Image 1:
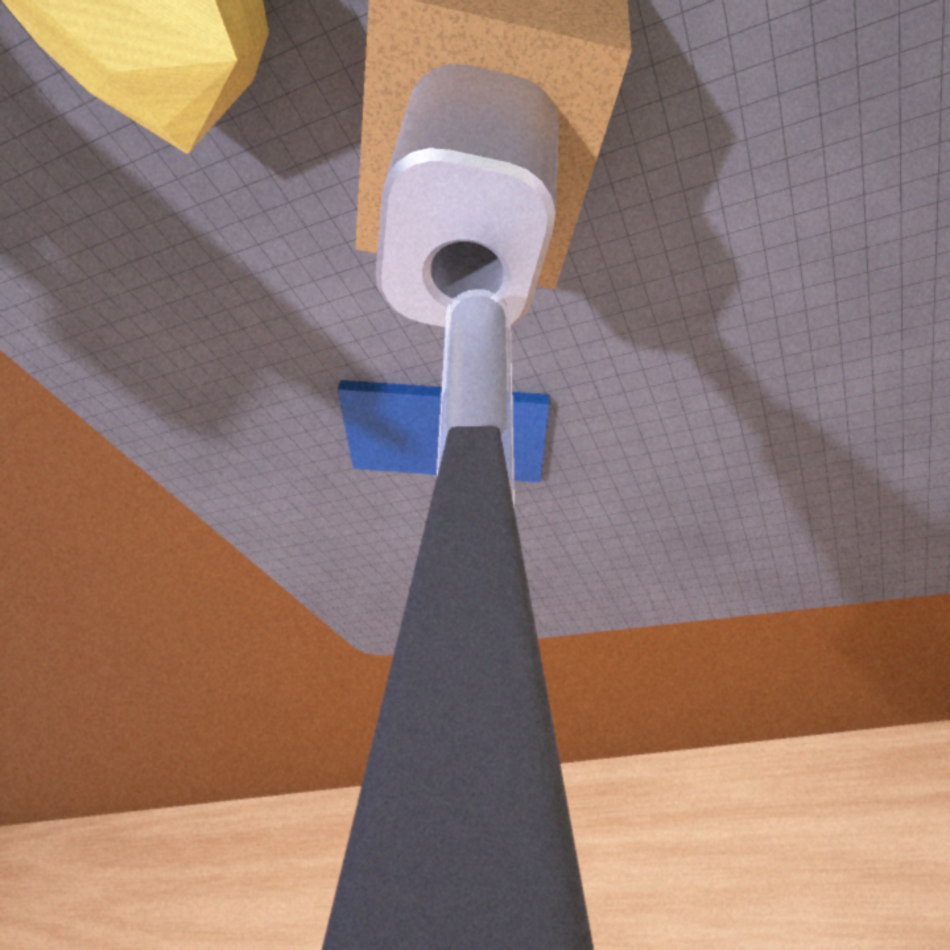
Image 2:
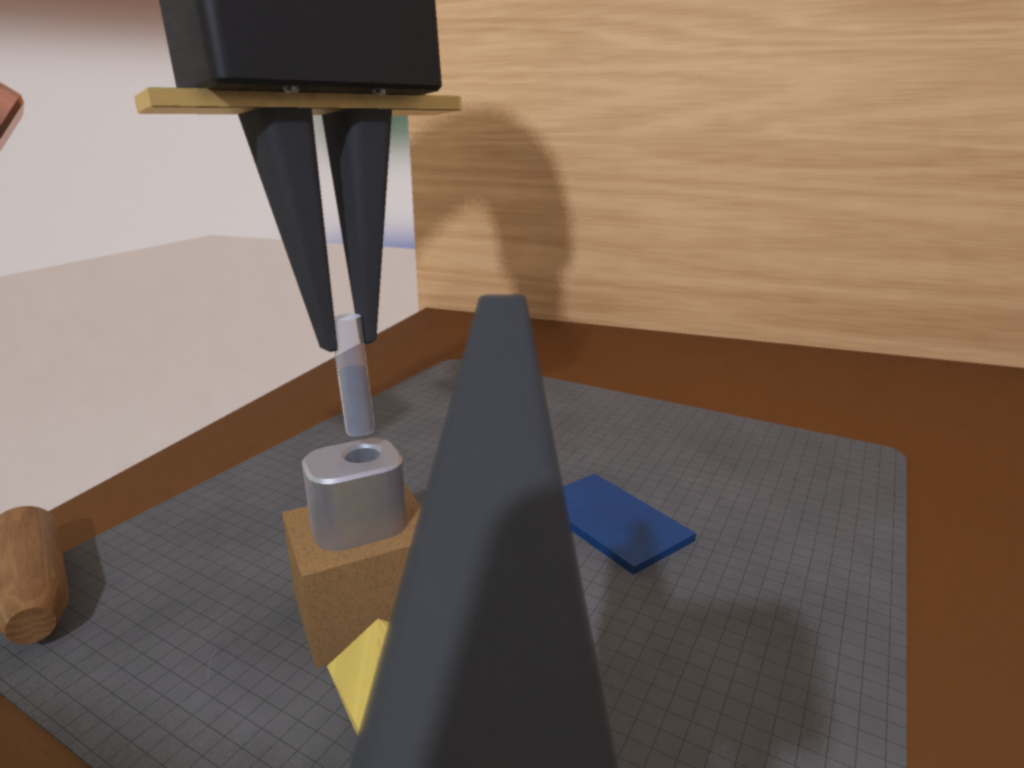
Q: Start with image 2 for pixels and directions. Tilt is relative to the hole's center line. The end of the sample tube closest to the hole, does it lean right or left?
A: It leans right.

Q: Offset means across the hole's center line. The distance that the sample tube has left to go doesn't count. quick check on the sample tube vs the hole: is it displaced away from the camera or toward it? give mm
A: away from the camera, 4 mm

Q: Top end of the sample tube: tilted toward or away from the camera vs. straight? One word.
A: away

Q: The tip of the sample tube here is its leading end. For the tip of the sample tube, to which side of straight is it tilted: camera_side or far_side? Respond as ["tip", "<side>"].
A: ["tip", "camera_side"]
